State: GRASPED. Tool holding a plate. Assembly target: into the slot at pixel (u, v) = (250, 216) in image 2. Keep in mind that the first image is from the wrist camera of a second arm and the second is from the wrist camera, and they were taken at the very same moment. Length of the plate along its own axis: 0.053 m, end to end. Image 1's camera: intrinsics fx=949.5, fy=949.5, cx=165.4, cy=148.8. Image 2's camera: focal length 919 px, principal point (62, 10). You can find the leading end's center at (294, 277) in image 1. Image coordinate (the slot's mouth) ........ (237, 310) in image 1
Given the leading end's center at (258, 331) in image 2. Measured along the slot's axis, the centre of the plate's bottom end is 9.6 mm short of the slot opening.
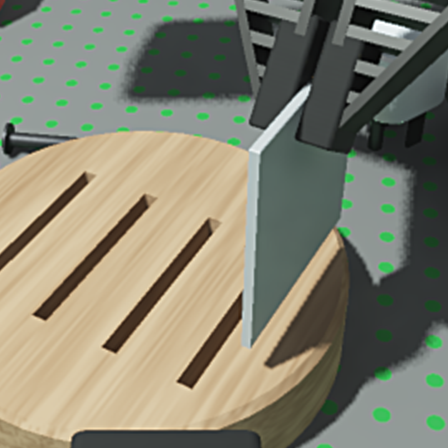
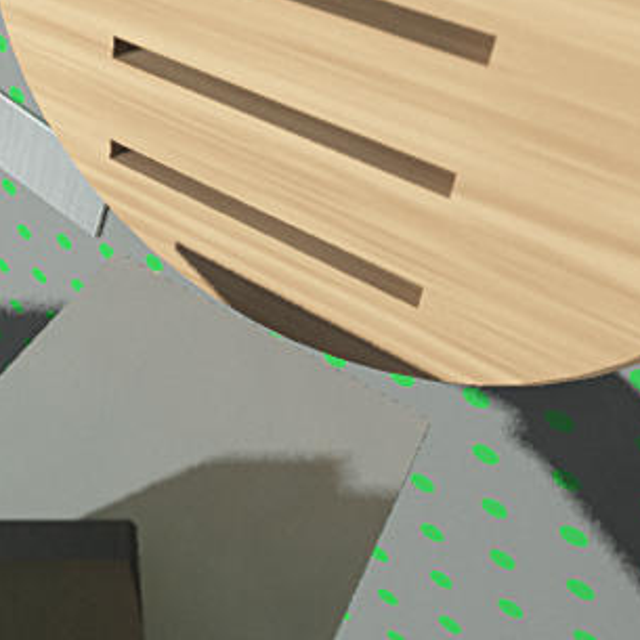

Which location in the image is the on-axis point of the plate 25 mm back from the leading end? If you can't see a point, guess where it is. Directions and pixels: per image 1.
(301, 195)
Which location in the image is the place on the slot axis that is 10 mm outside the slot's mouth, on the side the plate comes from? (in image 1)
(238, 280)
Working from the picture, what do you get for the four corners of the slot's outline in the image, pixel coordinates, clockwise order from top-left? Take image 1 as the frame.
(276, 242), (291, 248), (192, 389), (175, 381)
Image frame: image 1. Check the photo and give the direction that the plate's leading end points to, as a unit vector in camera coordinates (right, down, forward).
[0.02, 0.80, 0.61]
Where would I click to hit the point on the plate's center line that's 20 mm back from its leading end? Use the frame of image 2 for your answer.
(188, 434)
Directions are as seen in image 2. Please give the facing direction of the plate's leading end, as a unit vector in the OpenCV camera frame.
[0.60, -0.42, 0.68]
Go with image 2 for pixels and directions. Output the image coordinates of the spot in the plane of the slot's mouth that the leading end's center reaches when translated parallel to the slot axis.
(288, 290)
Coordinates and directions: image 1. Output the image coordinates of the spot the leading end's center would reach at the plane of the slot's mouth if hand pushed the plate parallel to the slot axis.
(292, 306)
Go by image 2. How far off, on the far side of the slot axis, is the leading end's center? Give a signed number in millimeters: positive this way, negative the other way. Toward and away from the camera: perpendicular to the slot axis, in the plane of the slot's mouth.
7.6
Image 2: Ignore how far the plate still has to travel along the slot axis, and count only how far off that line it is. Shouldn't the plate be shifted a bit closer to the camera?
Yes
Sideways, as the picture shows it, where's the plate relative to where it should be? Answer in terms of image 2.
Too far right
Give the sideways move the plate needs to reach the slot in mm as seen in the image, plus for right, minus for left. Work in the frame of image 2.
-10.6 mm
